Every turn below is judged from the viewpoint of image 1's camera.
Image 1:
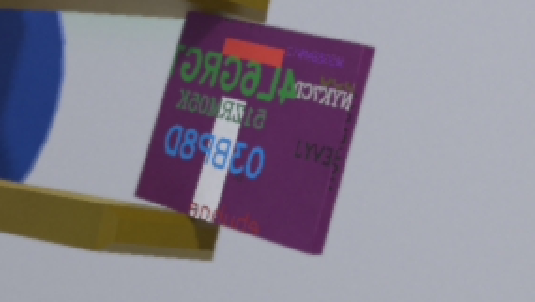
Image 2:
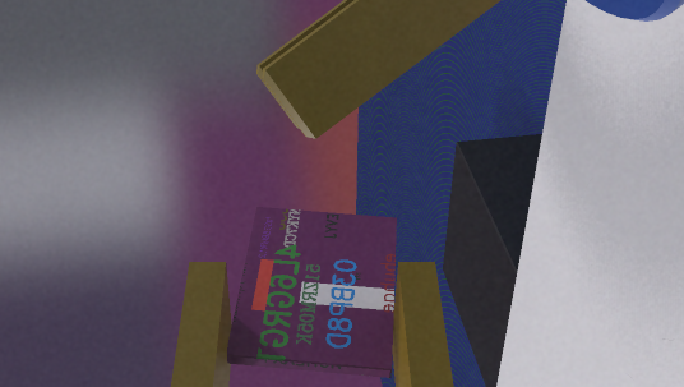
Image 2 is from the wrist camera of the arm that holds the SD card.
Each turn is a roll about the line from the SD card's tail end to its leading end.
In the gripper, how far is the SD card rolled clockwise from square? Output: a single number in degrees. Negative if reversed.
-1
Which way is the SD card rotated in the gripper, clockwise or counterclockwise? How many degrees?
counterclockwise, 1°
